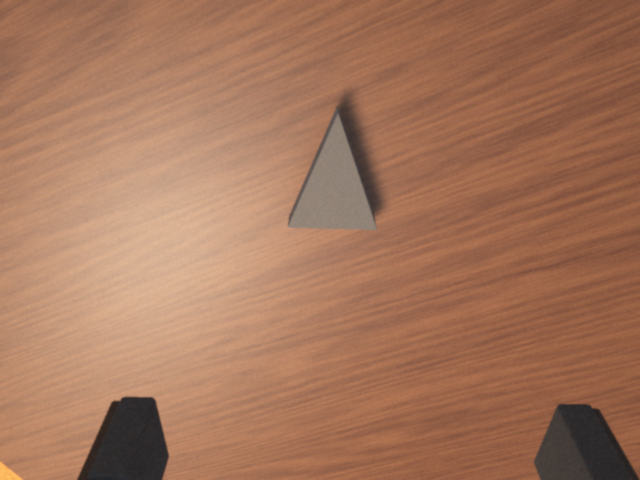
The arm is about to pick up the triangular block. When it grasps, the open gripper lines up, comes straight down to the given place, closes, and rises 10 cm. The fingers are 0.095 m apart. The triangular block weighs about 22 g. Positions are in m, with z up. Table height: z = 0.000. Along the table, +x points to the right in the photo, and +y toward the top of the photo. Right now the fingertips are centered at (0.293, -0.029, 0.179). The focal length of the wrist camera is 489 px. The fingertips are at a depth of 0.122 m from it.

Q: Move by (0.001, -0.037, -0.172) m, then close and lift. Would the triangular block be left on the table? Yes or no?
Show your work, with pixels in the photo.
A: Open fingertips: (256, 215) and (418, 218)
Their height above the table: 0.007 m
Way in: clear.
The fingers overlap it by 0.007 m from their tips.
Width at the pads: 0.051 m
Once gripped, the pads press on it head-on.
Weight: about 22 g
Center of mass: (333, 188), 0.018 m horizontally from the middle of where it's gripped
The pads can hold that.
Answer: No
